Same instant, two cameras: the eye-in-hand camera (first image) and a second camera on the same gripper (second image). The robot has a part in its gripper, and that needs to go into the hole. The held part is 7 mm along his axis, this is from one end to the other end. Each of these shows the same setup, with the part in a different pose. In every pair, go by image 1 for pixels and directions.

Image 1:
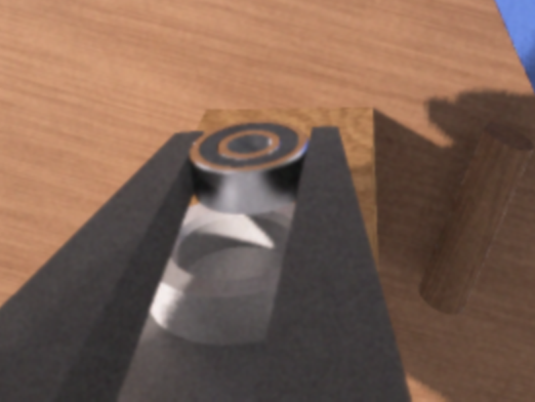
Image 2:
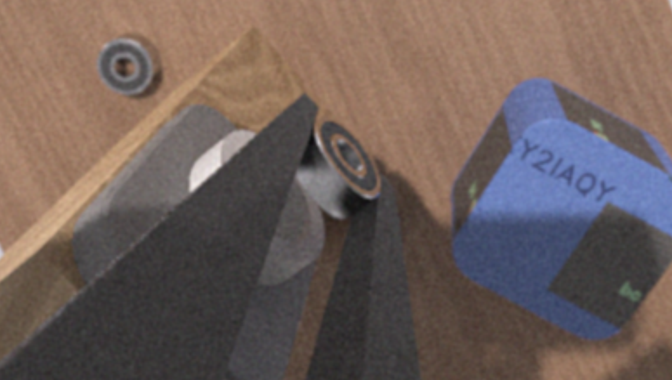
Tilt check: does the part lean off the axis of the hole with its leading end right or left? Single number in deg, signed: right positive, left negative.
2
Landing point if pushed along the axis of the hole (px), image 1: [256, 239]

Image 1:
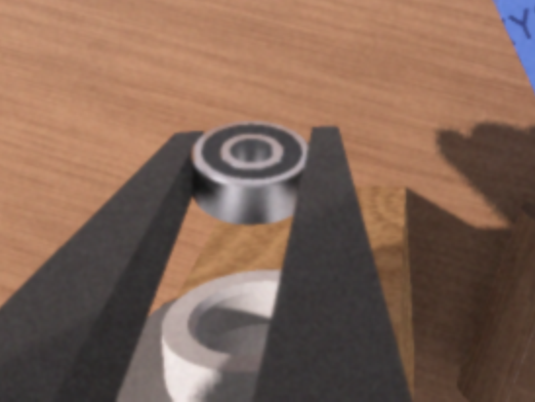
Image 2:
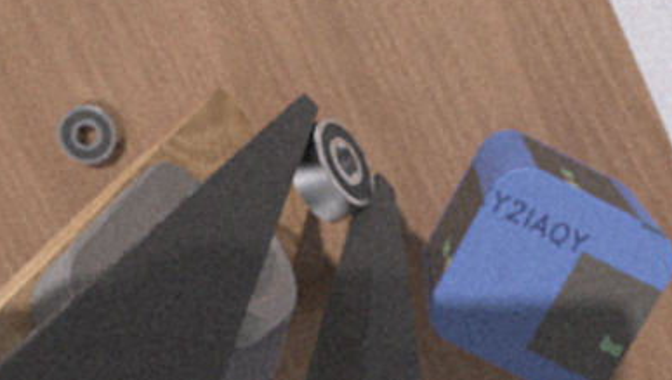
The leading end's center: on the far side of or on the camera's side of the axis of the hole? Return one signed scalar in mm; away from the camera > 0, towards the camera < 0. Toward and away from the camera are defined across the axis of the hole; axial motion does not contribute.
4.8
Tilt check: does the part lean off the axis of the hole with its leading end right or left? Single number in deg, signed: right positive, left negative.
-5
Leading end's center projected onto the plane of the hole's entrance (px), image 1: [258, 299]

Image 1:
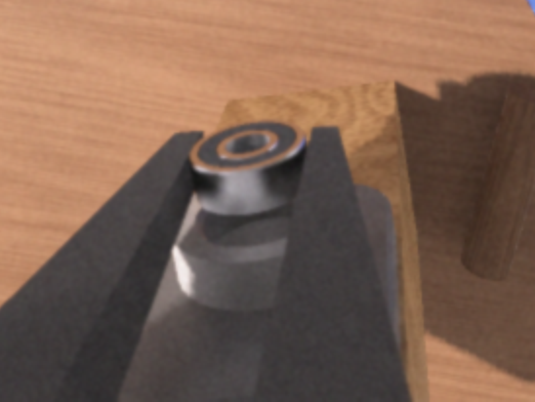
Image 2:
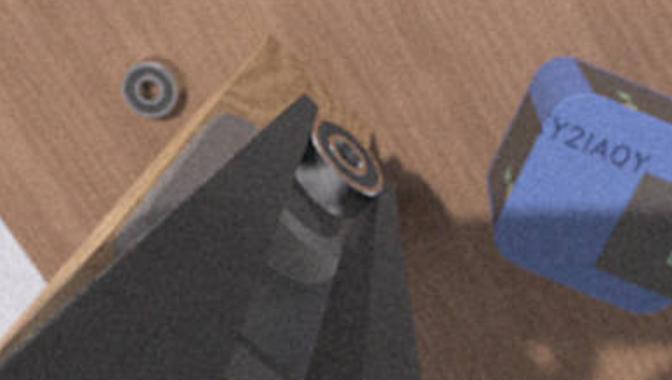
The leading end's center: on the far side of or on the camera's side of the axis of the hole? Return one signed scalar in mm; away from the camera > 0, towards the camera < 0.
0.1
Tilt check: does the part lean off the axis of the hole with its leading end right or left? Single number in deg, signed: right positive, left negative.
0
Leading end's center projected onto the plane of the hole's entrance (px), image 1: [259, 209]

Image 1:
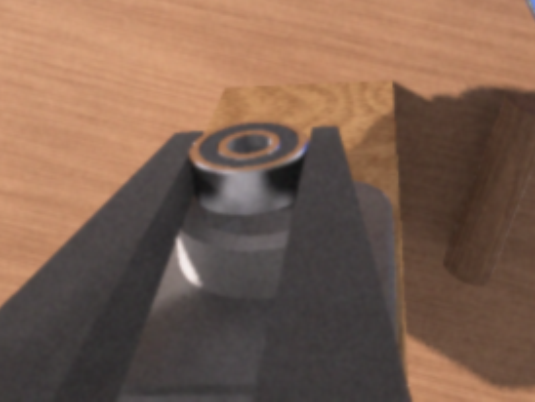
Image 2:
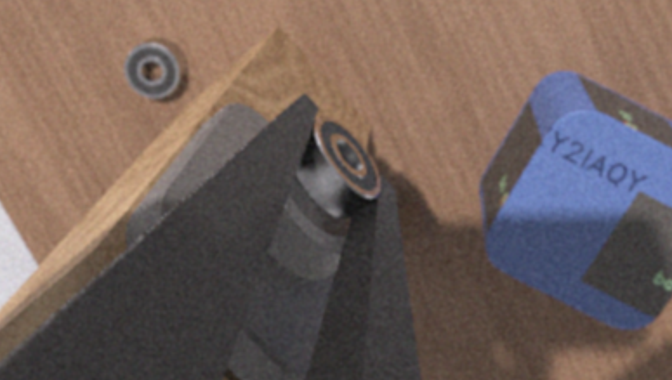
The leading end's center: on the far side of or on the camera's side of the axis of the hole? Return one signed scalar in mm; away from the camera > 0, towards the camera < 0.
-0.8
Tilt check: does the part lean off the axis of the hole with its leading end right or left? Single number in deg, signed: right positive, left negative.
0
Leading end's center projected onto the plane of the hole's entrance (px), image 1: [254, 203]

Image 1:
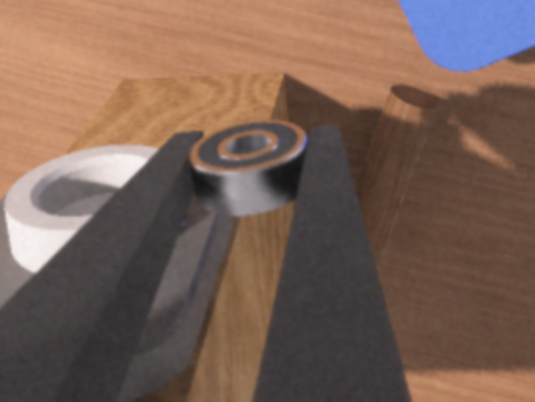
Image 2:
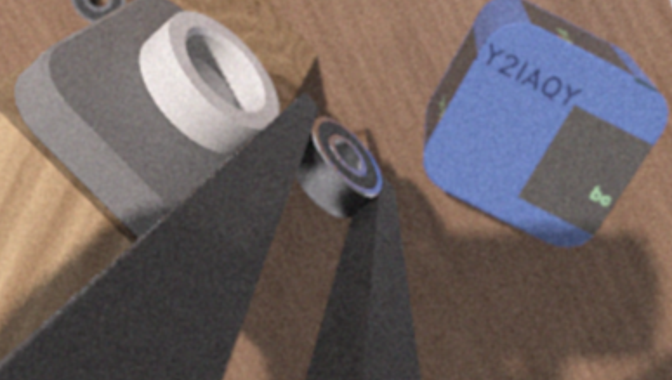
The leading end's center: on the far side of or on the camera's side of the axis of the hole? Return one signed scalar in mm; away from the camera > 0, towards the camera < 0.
-13.3
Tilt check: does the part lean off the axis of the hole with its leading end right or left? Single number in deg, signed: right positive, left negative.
3
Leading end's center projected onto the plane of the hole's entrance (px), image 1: [255, 194]
